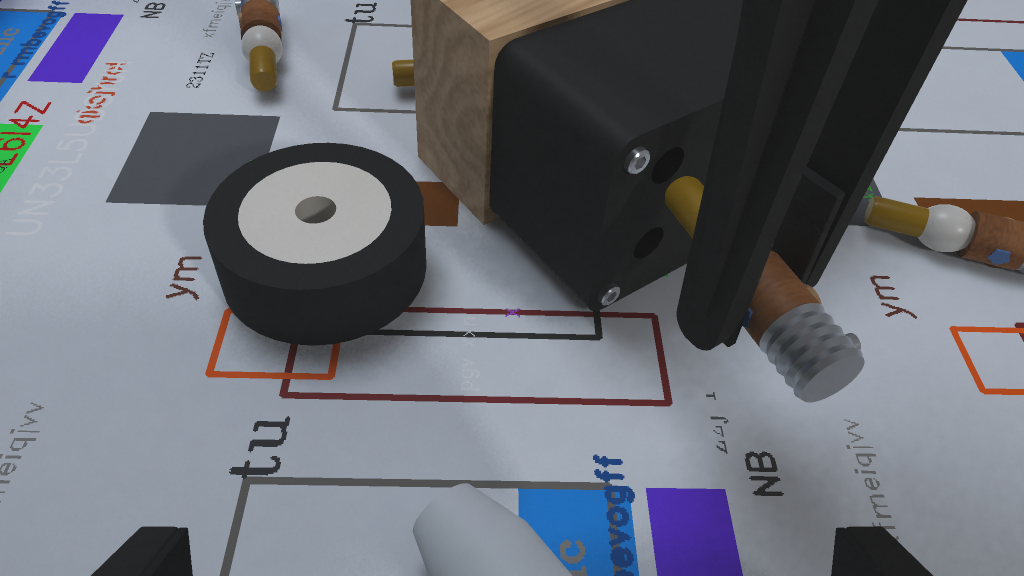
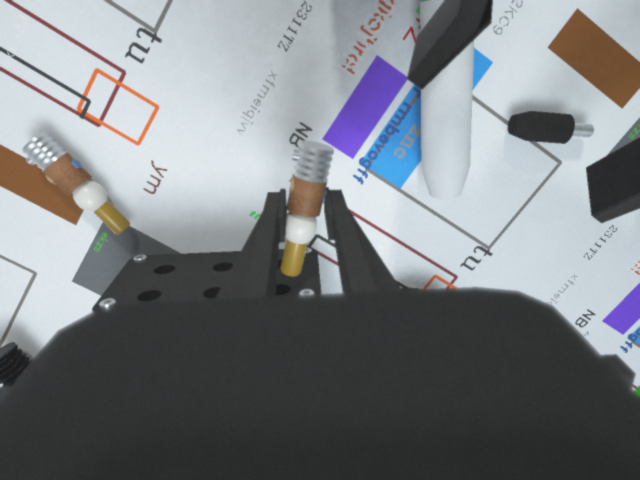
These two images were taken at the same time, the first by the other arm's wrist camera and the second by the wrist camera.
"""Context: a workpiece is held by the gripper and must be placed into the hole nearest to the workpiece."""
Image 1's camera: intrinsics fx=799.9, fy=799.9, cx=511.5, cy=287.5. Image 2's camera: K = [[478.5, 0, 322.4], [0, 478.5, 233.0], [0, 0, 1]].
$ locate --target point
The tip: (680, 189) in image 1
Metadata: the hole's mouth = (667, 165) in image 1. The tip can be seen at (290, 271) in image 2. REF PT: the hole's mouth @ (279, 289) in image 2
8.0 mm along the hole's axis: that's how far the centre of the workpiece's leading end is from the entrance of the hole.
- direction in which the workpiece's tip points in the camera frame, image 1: [-0.37, -0.70, 0.62]
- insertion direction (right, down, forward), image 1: [-0.58, -0.62, 0.53]
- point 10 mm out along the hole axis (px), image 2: (277, 265)
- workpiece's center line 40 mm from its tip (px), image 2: (312, 168)
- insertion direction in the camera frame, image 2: [0.03, 0.93, 0.38]
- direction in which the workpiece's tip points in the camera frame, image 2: [-0.21, 0.91, 0.37]
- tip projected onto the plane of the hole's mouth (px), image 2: (291, 290)
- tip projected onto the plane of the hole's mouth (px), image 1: (652, 167)
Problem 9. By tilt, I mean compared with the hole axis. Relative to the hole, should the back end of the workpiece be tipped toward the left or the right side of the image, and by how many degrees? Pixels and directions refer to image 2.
Toward the left side, 14 degrees
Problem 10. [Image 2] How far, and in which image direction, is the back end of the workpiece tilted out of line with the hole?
14° to the right
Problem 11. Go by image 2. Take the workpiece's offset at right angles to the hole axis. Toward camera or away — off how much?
1.8 mm toward the camera.
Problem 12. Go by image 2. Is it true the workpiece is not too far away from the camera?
Yes
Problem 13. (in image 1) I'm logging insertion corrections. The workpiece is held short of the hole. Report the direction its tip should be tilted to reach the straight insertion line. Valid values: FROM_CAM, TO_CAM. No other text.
TO_CAM
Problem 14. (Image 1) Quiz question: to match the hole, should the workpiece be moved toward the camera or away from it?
Away from it
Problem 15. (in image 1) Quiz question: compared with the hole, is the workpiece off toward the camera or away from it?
Toward it
